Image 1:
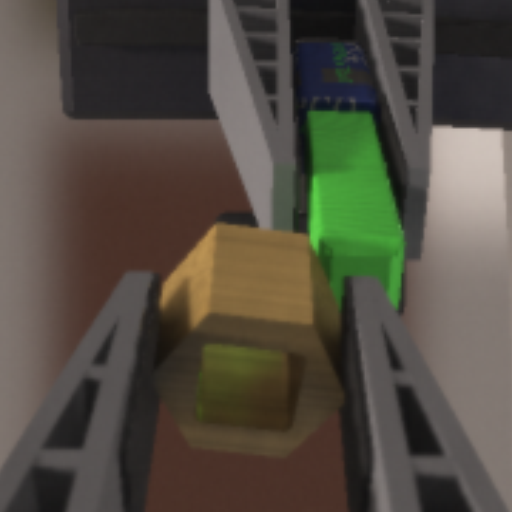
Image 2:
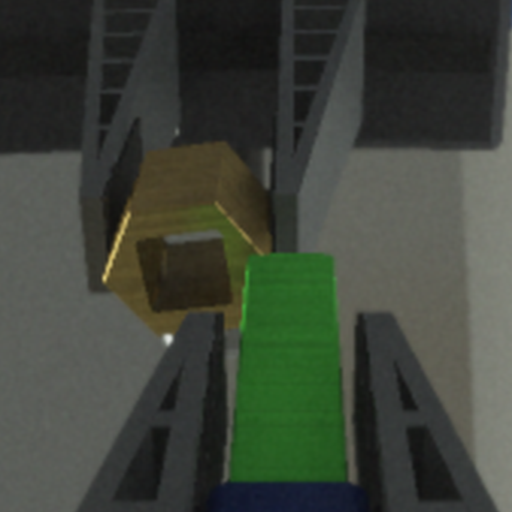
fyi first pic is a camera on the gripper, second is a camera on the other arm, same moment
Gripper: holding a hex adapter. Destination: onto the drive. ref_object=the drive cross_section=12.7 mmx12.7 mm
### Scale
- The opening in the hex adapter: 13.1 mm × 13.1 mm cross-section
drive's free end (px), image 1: (360, 281)
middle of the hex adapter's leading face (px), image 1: (251, 293)
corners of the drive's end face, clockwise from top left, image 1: (326, 249), (398, 251), (392, 313), (322, 311)
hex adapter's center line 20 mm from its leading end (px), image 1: (249, 377)
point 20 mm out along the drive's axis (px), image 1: (371, 358)
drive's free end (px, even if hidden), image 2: (290, 285)
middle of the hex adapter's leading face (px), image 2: (185, 272)
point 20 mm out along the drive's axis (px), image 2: (291, 229)
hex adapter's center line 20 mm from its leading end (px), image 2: (195, 212)
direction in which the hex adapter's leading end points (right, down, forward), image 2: [0.00, 0.60, -0.80]
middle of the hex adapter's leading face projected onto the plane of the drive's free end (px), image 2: (184, 275)
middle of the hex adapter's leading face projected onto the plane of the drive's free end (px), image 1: (251, 290)
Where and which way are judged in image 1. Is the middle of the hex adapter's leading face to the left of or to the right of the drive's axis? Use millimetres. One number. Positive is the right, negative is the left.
-16.0
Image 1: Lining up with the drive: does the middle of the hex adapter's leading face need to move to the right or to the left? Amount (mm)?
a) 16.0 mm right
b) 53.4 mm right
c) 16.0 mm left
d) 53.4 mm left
a
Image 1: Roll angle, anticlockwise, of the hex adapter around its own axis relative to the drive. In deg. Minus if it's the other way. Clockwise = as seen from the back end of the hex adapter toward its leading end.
-7
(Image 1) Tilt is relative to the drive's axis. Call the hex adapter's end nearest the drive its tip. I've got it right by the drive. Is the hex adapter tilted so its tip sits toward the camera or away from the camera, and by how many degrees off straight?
Tip toward the camera, 3°
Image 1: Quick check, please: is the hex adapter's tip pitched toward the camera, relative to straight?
Yes
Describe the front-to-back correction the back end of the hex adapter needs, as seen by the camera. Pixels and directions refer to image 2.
Leaning away from the camera
